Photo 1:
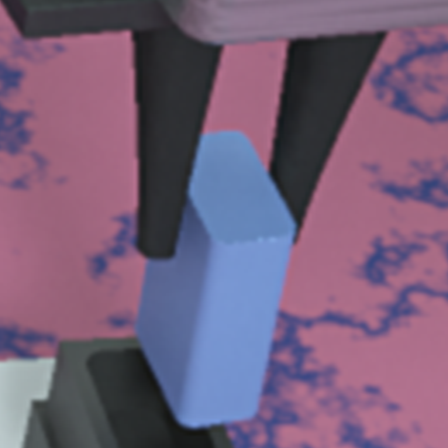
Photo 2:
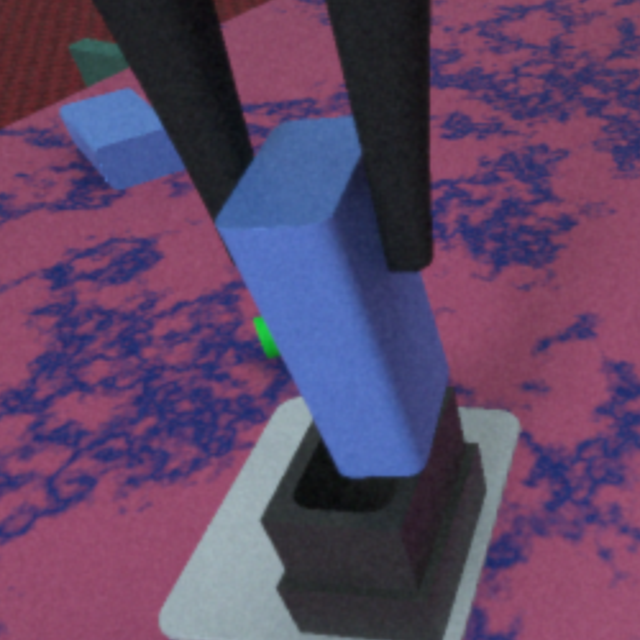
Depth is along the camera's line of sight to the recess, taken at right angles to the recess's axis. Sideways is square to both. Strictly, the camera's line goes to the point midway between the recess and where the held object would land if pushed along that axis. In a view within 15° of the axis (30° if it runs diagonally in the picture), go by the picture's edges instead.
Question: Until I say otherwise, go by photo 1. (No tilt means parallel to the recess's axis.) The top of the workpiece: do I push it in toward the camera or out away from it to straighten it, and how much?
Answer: Out away from the camera, 3.7 degrees
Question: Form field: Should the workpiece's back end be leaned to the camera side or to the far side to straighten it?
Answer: The back end should be leaned 3.7° to the far side.
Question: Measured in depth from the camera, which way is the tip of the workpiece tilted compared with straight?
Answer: Away from the camera
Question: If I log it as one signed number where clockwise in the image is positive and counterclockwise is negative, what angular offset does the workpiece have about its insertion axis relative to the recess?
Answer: -4.0°
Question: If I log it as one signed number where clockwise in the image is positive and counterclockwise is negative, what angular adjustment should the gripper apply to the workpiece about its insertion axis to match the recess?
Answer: 4.0°
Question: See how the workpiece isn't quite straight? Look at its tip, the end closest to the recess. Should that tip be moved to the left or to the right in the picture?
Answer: Left
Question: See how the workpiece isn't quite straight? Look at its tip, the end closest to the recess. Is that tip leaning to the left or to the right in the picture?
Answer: Right
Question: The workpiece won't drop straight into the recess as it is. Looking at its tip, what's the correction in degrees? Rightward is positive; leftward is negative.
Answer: -2.1°
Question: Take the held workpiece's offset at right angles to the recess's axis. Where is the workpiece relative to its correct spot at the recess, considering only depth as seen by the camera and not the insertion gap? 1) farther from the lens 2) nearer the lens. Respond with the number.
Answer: 1
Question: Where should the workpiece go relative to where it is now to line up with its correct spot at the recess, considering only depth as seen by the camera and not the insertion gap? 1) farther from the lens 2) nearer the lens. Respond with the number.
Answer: 2
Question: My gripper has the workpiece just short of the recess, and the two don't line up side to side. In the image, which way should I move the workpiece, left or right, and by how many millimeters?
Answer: Left, 6 mm
